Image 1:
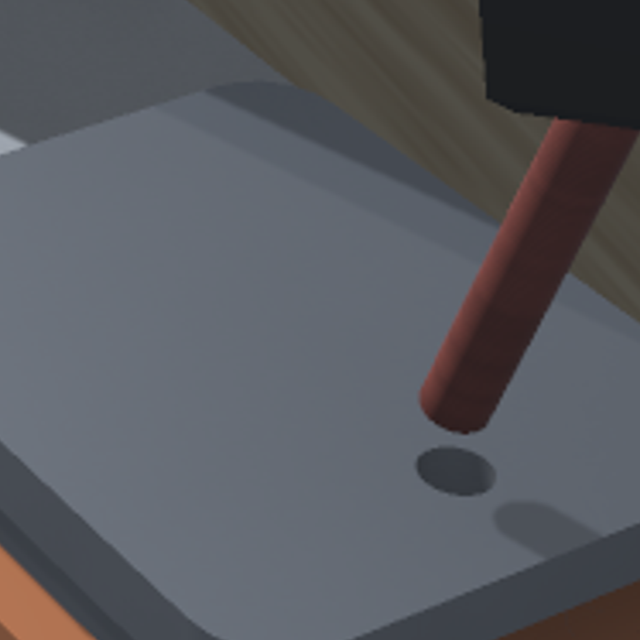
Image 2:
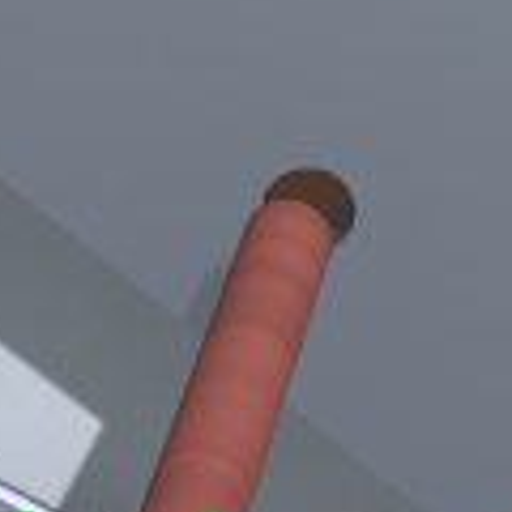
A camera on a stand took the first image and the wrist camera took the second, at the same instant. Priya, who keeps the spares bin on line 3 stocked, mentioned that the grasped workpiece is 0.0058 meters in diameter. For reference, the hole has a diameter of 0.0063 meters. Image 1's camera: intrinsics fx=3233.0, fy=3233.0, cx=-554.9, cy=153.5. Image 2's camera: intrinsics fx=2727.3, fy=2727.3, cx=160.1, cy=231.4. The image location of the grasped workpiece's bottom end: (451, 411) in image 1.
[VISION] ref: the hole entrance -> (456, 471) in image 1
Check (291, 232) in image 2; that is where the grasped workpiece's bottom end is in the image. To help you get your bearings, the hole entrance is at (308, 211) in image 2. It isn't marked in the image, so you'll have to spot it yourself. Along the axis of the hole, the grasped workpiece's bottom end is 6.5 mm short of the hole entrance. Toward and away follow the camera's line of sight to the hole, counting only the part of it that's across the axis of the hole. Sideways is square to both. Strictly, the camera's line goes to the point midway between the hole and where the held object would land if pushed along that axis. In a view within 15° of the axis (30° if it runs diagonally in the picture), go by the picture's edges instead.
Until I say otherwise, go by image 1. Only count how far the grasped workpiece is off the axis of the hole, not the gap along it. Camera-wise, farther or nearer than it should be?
Nearer
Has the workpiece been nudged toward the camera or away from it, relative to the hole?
Toward it
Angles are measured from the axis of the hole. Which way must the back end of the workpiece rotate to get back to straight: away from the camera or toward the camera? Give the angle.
Away from the camera, 10°
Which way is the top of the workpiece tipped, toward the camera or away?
toward
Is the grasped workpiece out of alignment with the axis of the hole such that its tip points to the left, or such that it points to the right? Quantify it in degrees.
Left, 10°
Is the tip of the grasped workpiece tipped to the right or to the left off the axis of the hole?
Left
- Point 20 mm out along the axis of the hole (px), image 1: (498, 269)
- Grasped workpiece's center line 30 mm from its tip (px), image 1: (583, 151)
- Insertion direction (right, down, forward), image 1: [0.01, 0.83, 0.55]
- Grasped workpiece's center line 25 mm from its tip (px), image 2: (209, 469)
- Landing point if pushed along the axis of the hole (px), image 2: (293, 194)
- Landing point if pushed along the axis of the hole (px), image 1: (438, 474)
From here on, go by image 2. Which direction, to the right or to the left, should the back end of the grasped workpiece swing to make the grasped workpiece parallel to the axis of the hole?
Right
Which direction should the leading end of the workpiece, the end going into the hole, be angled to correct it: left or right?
left
